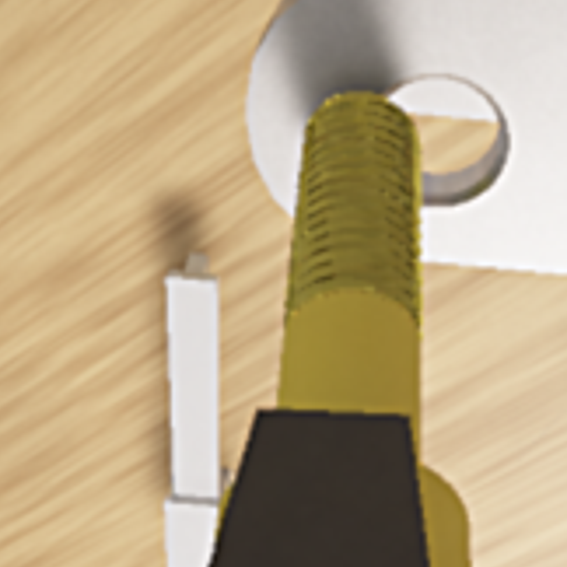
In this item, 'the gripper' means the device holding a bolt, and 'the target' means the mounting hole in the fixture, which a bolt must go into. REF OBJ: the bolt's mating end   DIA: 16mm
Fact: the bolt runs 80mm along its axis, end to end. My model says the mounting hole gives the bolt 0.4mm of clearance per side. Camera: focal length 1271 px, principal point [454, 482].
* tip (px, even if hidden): [362, 142]
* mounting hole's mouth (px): [437, 143]
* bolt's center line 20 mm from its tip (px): [357, 237]
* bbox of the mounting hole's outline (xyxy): [374, 83, 500, 199]
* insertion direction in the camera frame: [0.01, -0.67, 0.74]
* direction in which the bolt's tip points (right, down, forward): [-0.02, -0.76, 0.65]
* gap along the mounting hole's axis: 1 mm
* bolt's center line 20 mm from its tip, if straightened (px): [351, 220]
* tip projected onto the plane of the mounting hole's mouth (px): [362, 138]
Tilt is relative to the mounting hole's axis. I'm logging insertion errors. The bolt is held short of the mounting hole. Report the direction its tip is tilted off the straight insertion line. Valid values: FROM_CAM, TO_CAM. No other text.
TO_CAM
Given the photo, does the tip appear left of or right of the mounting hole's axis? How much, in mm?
10 mm left
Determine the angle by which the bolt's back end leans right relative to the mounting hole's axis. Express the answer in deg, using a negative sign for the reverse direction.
3
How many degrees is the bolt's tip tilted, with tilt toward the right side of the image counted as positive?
-3°
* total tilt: 7°
